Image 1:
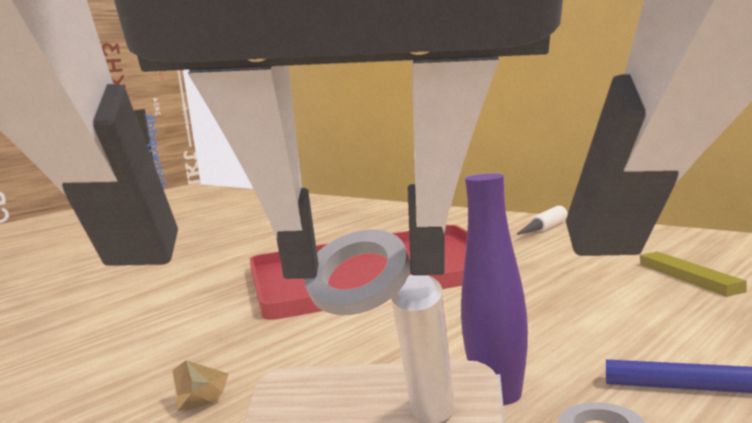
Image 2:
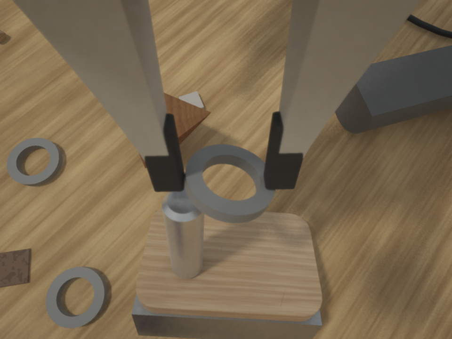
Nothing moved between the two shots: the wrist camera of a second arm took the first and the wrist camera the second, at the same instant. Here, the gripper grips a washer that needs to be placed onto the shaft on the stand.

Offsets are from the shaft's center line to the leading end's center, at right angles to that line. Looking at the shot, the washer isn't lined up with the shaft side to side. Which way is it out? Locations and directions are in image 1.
Left
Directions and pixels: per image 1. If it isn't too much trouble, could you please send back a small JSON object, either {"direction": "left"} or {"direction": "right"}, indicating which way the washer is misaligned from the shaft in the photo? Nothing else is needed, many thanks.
{"direction": "left"}
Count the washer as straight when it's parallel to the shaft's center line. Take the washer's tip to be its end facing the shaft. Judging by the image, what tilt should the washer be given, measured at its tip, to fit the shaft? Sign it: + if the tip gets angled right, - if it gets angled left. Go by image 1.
-9°
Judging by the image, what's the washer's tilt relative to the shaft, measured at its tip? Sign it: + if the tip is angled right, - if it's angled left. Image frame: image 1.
9°
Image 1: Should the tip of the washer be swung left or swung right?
It should be swung left.
